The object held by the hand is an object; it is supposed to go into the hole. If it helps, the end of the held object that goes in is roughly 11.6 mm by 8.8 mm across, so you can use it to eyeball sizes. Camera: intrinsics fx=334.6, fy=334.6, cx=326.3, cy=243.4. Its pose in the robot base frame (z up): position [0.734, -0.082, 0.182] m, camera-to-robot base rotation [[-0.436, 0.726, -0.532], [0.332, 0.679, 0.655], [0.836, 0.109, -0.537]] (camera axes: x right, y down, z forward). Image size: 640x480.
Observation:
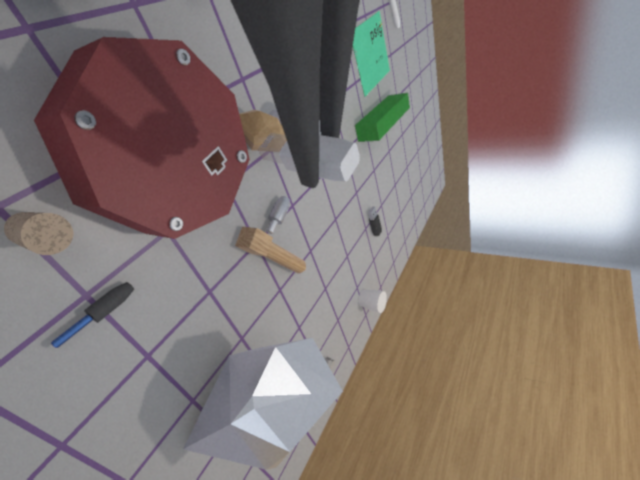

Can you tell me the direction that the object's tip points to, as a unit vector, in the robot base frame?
[-0.09, -0.16, -0.98]

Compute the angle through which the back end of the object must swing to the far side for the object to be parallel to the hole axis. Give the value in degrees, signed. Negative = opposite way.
-0.8

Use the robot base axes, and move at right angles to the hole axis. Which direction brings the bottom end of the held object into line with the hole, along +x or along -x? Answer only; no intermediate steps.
+x

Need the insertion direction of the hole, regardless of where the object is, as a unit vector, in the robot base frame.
[0.00, 0.00, -1.00]

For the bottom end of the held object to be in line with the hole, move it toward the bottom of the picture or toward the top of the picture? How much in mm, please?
down, 5.9 mm

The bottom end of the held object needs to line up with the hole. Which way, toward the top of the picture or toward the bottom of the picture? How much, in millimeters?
down, 5.9 mm

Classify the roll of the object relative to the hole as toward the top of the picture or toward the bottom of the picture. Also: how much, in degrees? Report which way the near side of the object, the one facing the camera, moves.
down, 9.0 deg

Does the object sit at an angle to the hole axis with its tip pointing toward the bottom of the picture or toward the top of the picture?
up

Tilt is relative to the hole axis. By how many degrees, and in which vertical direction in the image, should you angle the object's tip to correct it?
10.7° down
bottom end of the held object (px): (266, 146)
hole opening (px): (215, 160)
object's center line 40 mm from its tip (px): (337, 159)
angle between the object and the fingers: 73.2 deg
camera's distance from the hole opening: 19.9 cm
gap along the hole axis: 38.7 mm
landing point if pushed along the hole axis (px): (214, 149)
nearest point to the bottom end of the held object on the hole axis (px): (267, 158)
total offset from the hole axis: 5.9 mm
